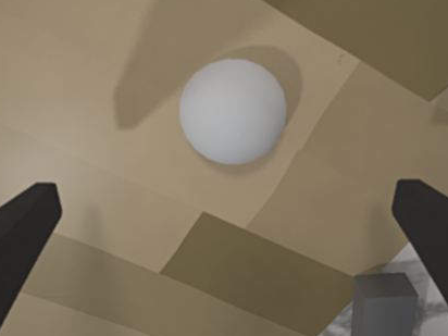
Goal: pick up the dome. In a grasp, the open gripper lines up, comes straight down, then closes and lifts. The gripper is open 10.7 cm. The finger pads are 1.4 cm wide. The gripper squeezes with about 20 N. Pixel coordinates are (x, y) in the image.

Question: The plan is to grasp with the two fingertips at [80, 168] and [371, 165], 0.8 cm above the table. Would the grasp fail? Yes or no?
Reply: Yes
